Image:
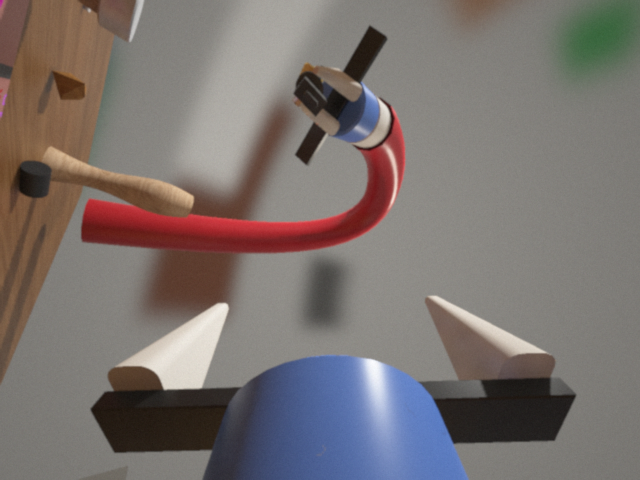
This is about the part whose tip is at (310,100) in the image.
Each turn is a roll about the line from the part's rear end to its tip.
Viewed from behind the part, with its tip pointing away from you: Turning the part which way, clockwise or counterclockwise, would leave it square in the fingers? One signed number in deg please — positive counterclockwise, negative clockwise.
-11
